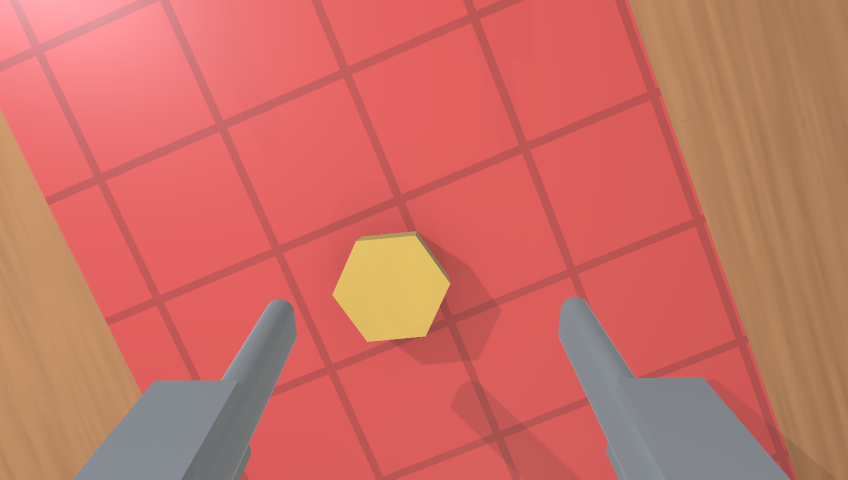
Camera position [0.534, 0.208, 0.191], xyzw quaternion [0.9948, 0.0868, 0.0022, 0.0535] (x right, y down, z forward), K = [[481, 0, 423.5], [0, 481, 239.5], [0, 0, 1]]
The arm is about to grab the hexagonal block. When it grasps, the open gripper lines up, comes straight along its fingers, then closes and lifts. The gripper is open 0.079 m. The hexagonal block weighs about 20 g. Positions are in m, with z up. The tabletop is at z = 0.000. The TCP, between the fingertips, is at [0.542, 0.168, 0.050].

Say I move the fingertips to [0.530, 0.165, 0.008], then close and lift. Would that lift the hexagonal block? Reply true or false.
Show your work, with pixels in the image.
Open fingertips: [294, 296] and [498, 294]
Their height above the table: 0.008 m
Way in: clear.
The fingers overlap it by 0.012 m from their tips.
Width at the pads: 0.041 m
Once gripped, the pads press on it about 10° from head-on.
Weight: about 20 g
Center of mass: [392, 284]
The pads can hold that.
Answer: true

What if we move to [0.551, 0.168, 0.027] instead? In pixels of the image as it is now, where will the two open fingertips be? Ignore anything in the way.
[338, 308] and [566, 307]

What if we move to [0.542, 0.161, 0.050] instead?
[291, 347] and [554, 345]
